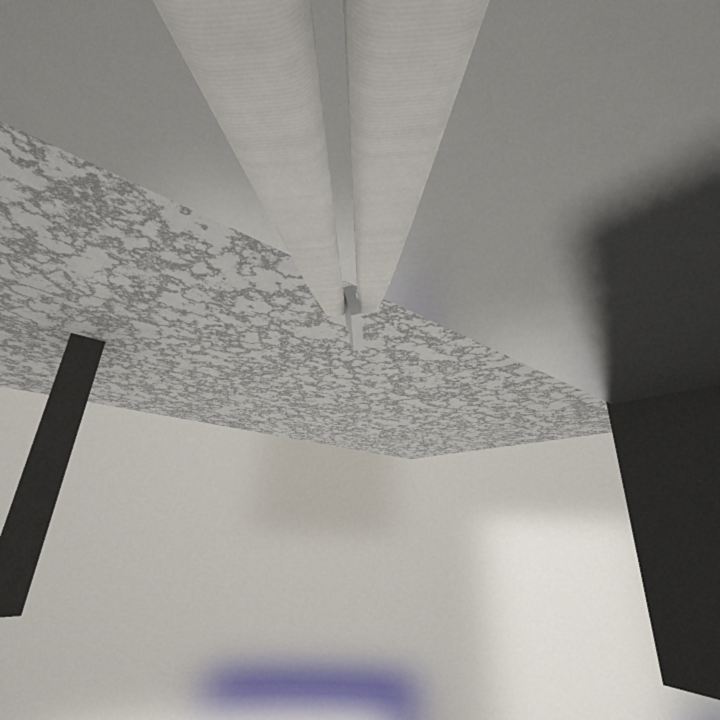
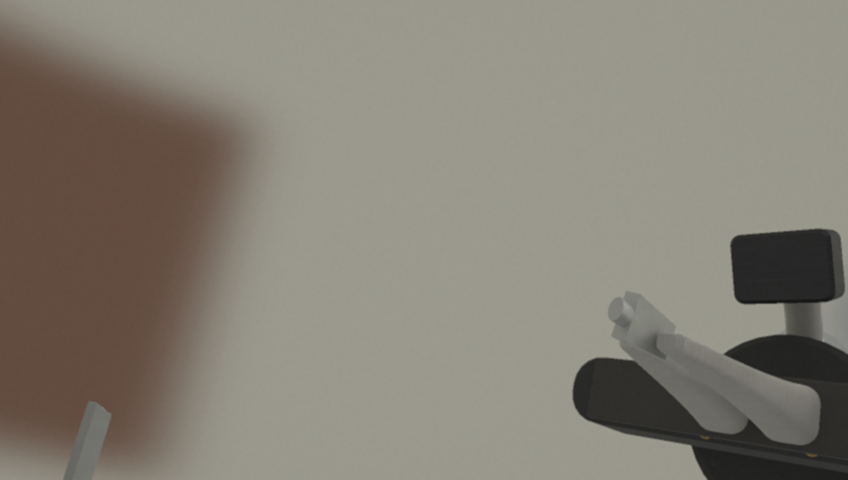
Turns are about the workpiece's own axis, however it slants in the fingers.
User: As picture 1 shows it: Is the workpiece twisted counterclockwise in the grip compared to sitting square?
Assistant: Yes
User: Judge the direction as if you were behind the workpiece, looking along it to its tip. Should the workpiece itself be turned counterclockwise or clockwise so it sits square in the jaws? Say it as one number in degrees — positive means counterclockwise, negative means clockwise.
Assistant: -10
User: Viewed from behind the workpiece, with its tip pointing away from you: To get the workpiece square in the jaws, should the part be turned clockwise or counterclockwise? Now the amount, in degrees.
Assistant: Clockwise, 10 degrees
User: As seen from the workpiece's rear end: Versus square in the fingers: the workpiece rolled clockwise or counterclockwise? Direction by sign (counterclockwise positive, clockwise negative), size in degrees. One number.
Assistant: 10
